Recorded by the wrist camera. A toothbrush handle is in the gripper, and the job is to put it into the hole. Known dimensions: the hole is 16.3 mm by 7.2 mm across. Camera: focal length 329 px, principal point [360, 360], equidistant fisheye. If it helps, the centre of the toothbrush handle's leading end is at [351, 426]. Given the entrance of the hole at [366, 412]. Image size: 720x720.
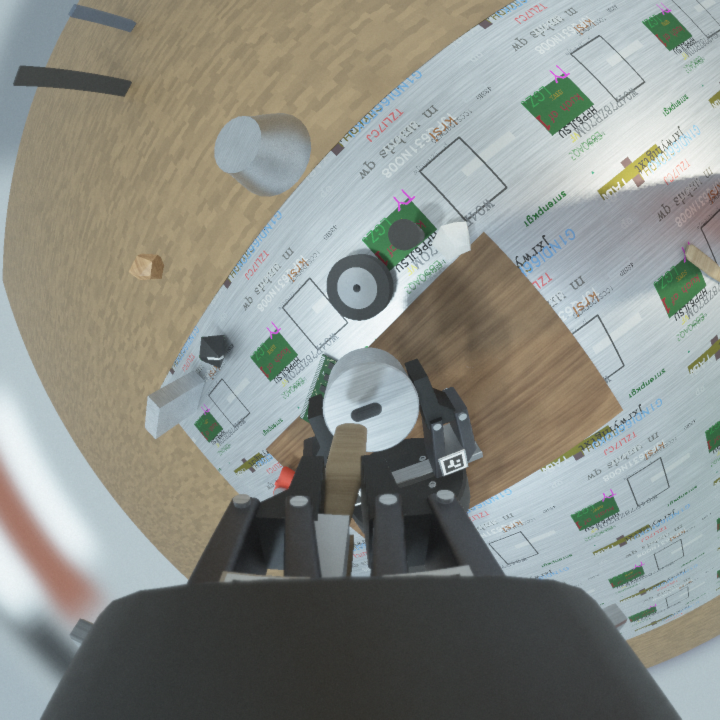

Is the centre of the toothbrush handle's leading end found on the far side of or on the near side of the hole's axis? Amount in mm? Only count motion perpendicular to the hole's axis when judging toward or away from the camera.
2.0 mm to the far side
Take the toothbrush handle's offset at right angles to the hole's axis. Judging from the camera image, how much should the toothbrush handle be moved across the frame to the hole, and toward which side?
7.2 mm toward the right
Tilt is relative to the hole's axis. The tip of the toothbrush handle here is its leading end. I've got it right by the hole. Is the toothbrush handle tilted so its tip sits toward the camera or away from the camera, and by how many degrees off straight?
Tip toward the camera, 2°
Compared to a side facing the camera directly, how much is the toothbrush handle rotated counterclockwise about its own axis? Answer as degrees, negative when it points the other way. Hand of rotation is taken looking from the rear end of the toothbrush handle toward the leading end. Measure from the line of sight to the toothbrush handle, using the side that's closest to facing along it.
8
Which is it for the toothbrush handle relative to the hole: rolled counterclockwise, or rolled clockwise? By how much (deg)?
21° clockwise
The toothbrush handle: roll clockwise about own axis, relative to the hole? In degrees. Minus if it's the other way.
21
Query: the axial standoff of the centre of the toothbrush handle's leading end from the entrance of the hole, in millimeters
11.7
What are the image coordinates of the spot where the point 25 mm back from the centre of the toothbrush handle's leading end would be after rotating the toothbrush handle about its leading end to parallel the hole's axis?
[351, 451]
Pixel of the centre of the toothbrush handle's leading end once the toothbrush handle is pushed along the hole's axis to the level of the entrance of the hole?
[352, 416]
